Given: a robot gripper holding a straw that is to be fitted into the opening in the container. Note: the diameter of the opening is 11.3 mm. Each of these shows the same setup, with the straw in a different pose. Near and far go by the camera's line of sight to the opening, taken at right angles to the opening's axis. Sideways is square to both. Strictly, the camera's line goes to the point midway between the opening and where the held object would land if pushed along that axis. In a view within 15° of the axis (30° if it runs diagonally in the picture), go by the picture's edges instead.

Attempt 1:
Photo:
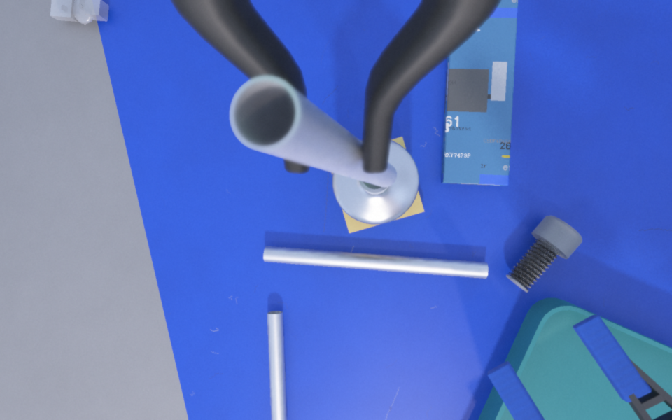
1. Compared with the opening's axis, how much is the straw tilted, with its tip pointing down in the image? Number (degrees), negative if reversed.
0

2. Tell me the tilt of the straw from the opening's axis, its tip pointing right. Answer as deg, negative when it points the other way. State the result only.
7

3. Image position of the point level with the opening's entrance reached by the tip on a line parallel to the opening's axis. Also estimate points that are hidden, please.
(384, 176)

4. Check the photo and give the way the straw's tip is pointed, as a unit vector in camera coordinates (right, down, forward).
[0.21, -0.01, 0.98]

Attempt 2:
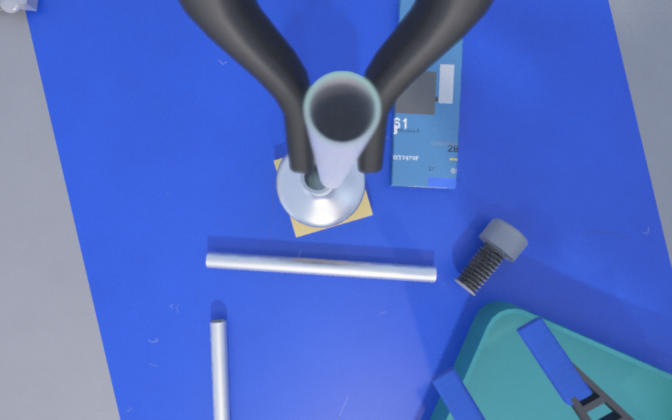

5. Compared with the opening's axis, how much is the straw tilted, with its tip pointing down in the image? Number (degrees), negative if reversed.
0

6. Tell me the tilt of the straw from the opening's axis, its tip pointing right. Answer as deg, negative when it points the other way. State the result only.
-1

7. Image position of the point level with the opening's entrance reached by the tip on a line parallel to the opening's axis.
(331, 176)

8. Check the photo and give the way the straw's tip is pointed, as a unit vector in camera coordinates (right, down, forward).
[-0.02, 0.00, 1.00]

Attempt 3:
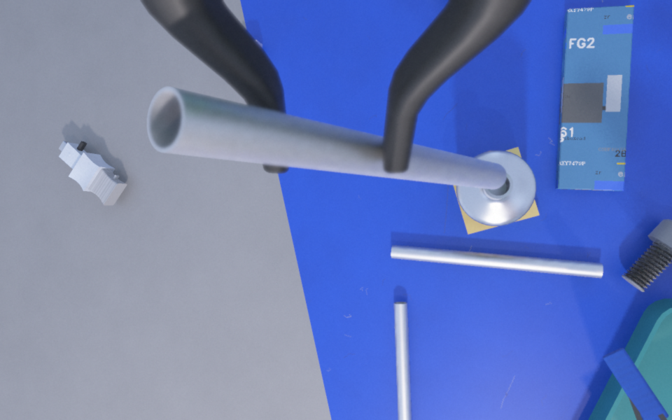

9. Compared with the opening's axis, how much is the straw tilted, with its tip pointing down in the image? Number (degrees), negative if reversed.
0

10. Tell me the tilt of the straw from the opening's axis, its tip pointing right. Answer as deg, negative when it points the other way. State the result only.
22

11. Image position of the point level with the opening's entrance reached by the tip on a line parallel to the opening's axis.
(489, 184)

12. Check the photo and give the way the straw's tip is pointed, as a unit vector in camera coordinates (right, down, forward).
[0.62, 0.01, 0.79]

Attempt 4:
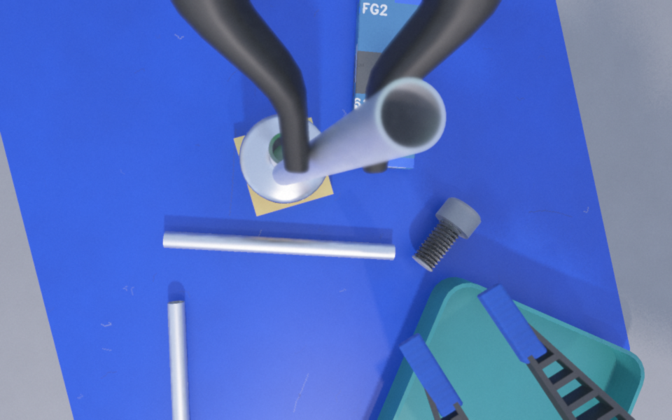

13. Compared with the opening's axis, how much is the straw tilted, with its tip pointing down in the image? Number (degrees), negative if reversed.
0

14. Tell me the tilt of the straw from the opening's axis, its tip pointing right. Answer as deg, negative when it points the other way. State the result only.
-7

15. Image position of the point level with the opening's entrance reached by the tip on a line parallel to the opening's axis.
(284, 174)

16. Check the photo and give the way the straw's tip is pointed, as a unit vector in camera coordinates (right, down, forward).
[-0.23, -0.02, 0.97]

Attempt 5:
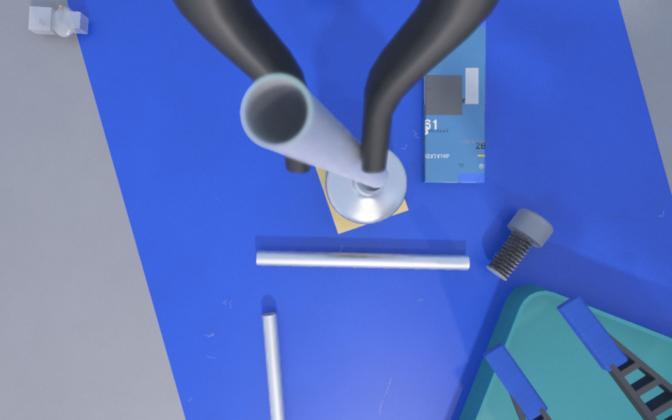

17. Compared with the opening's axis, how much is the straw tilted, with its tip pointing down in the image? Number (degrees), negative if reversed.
0

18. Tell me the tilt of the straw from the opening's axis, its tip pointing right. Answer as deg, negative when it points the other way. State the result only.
10

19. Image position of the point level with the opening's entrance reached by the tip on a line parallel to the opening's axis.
(371, 179)

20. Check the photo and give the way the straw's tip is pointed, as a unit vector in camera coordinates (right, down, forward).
[0.18, -0.01, 0.98]

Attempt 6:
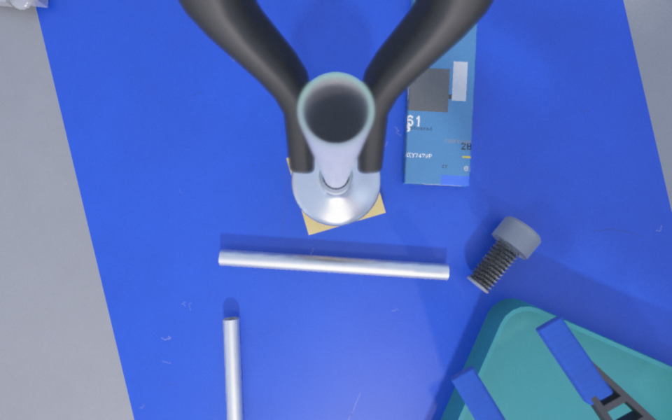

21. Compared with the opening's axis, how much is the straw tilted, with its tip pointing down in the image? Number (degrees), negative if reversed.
0

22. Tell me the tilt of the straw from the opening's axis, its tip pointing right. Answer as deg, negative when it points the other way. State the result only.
0

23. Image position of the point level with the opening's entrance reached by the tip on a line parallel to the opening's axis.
(335, 176)

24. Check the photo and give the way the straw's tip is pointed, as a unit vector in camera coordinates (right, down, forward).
[0.00, -0.01, 1.00]

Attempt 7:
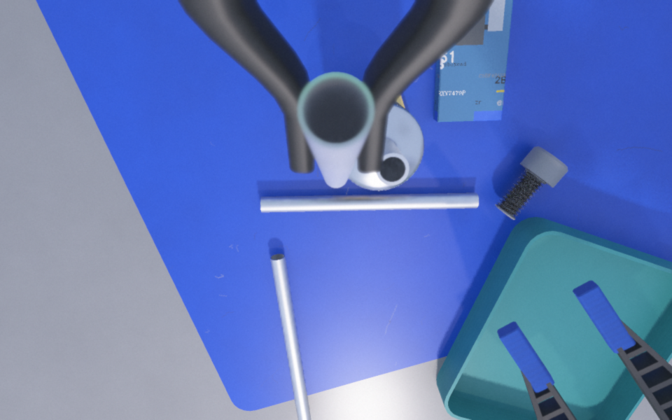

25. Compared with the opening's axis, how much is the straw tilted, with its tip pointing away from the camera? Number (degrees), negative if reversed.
20

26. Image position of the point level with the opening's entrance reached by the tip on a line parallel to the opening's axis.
(335, 172)

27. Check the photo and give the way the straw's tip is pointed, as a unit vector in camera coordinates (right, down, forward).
[0.00, -0.01, 1.00]

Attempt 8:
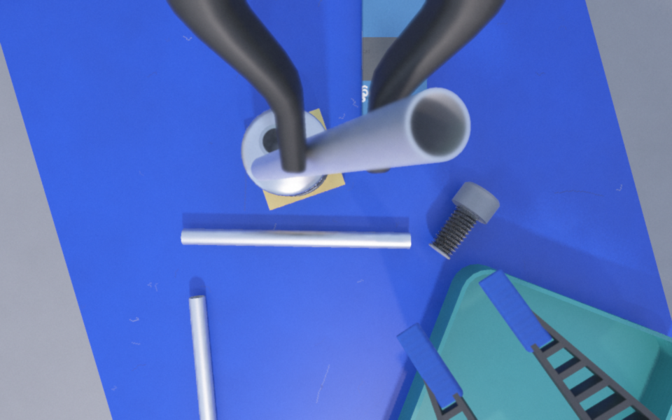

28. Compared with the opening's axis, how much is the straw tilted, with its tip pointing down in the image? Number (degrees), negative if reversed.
-1

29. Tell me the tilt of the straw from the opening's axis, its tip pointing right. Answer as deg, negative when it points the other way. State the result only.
-18

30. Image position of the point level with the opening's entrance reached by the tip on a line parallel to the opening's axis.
(265, 169)

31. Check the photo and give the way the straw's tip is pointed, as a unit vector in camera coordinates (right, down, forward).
[-0.31, -0.04, 0.95]
